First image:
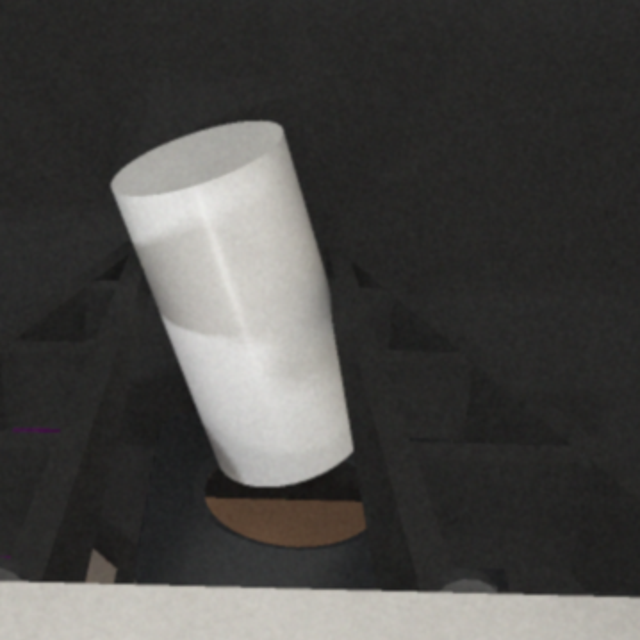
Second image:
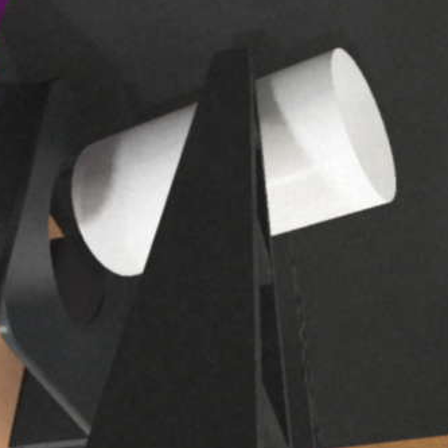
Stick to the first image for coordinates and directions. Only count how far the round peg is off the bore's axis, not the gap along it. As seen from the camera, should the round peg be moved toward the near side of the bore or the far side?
near
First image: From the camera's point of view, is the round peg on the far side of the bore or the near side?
The far side
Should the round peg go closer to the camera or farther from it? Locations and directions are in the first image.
Closer
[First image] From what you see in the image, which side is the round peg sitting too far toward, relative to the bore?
The left
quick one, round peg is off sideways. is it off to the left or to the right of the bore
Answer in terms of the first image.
to the left
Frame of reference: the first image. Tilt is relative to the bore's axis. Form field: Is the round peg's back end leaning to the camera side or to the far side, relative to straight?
The back end leans 6° to the camera side.
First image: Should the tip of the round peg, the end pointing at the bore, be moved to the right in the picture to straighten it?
No
